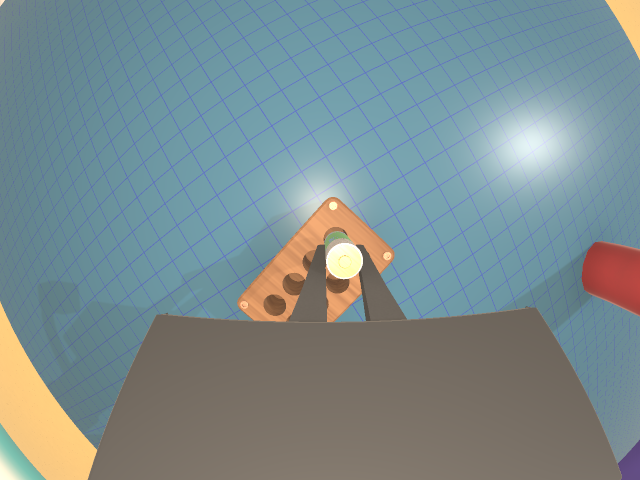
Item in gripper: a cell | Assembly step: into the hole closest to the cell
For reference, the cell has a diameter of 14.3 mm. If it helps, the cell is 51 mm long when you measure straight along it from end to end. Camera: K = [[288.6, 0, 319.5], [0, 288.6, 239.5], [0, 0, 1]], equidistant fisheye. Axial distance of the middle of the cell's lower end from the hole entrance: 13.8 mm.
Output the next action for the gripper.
Shift the cell 1.1 mm up in the image. Then slide it straight in.
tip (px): (337,243)
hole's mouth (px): (335,239)
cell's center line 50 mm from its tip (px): (344,261)
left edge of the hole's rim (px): (323,239)
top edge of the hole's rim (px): (335,226)
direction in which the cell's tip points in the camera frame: [0.00, -0.12, 0.99]
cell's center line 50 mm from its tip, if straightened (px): (344,261)
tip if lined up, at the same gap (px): (337,241)
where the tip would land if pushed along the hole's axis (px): (335,240)
